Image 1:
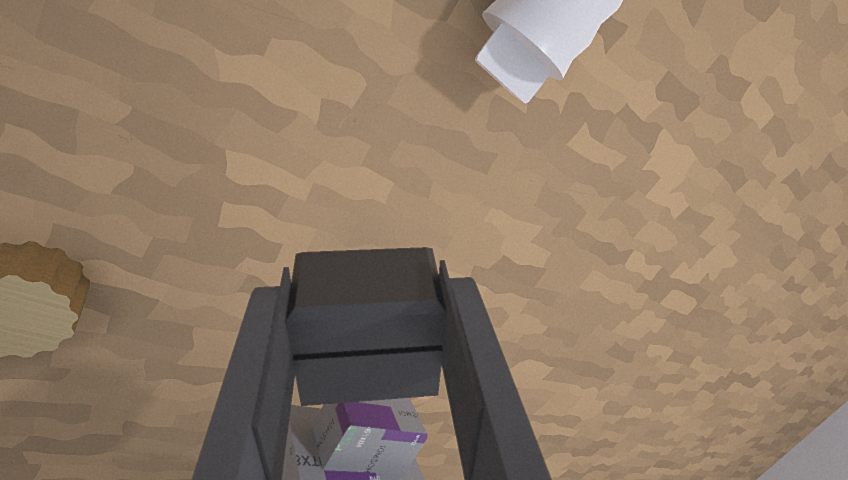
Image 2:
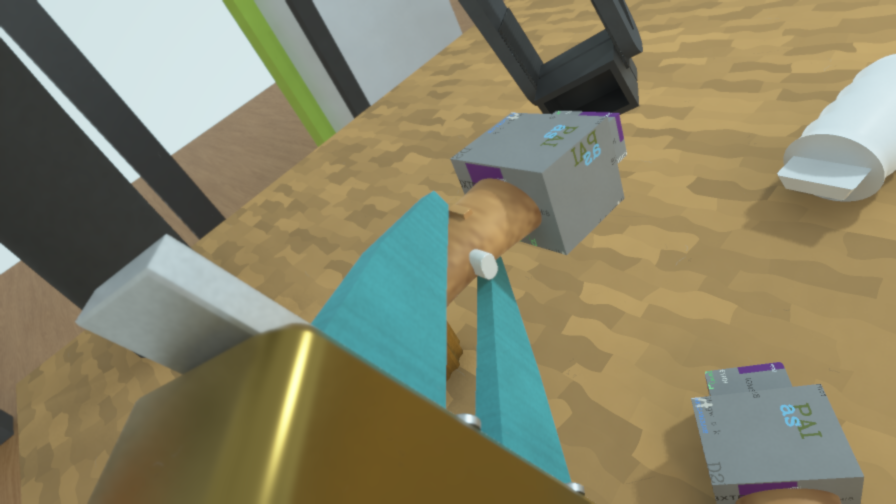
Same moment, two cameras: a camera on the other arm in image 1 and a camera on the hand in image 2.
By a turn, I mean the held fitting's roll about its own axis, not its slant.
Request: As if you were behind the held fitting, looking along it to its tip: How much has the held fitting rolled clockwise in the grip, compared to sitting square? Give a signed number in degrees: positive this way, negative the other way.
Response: +6
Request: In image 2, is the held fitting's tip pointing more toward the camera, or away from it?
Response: Away
